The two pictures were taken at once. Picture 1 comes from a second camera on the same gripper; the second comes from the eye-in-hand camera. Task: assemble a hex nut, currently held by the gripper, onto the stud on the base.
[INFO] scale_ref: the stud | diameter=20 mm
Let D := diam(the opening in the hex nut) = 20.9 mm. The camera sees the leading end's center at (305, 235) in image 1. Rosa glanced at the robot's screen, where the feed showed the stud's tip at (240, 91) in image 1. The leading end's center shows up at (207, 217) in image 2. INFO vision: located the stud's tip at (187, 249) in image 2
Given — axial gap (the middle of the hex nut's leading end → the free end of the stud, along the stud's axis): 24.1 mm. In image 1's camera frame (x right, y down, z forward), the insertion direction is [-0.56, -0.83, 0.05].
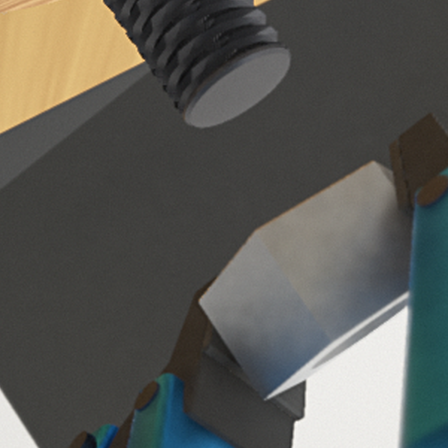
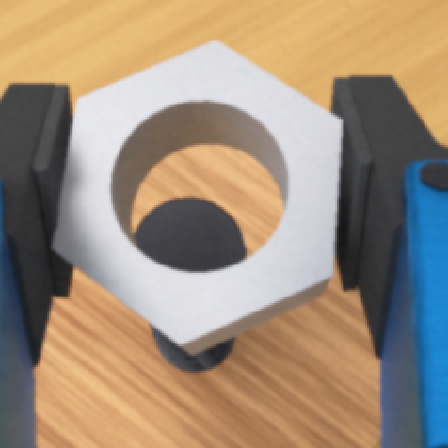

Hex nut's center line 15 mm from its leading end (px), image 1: (362, 316)
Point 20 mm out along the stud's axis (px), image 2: (183, 208)
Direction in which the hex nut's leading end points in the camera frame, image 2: [0.06, 0.30, 0.95]
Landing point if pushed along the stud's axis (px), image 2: (208, 266)
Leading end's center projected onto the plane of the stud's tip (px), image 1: (216, 104)
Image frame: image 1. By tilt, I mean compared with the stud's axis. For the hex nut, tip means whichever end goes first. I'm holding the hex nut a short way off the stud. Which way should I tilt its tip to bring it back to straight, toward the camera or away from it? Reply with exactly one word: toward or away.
toward
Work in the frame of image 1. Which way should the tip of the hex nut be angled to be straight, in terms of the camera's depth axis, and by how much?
Toward the camera, 7°
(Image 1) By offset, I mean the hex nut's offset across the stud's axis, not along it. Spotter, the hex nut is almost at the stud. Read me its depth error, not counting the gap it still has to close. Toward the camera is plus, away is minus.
+1.4 mm
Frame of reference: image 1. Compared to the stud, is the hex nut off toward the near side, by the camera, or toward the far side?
Toward the near side, 1.4 mm.
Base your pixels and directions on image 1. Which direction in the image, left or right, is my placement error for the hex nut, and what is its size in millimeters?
Left, 4.2 mm
